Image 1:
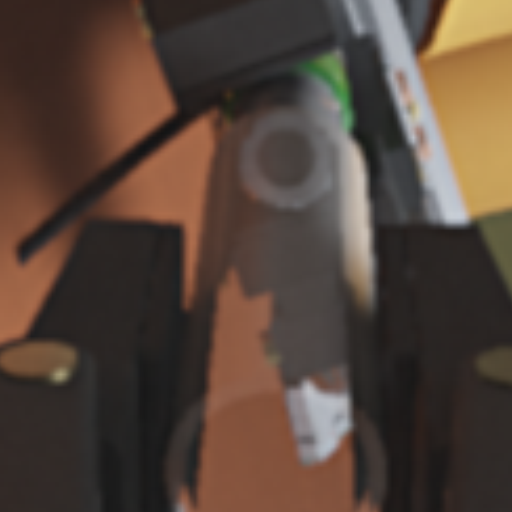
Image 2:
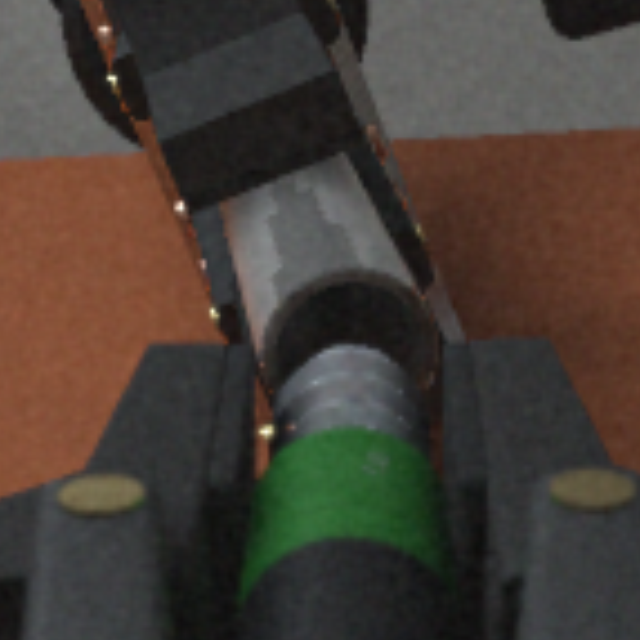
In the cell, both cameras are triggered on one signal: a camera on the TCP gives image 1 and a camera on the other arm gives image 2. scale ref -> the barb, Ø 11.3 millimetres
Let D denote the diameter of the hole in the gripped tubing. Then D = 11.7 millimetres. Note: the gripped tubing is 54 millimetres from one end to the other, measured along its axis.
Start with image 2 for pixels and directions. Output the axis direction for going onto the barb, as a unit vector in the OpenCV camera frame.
[-0.01, 0.40, -0.92]
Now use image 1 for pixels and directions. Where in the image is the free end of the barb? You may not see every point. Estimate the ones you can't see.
[285, 158]
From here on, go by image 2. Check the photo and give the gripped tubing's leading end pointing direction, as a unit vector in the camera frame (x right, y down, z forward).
[0.11, 0.35, -0.93]
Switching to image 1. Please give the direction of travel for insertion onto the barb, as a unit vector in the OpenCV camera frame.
[0.05, -0.28, 0.96]
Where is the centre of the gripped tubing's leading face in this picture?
[285, 180]
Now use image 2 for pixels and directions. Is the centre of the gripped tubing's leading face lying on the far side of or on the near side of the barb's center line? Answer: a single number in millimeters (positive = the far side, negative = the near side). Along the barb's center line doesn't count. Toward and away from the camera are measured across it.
0.0
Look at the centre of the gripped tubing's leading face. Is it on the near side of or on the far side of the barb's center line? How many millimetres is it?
0.0 mm
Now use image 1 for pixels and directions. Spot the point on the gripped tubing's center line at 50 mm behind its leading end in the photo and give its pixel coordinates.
[277, 442]
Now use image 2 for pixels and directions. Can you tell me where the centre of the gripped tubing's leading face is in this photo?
[350, 354]
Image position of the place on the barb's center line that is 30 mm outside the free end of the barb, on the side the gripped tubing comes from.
[351, 268]
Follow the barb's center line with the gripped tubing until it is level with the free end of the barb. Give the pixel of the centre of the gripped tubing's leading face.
[350, 401]
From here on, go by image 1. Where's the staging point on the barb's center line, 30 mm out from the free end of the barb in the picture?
[283, 235]
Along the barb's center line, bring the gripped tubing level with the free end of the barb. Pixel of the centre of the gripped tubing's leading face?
[285, 159]
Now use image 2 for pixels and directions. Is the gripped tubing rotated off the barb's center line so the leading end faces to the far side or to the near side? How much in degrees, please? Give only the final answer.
near side, 3.0°
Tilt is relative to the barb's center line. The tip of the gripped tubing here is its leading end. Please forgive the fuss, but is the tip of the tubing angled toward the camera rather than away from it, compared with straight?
Yes
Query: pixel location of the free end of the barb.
[350, 401]
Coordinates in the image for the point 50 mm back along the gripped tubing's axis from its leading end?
[289, 197]
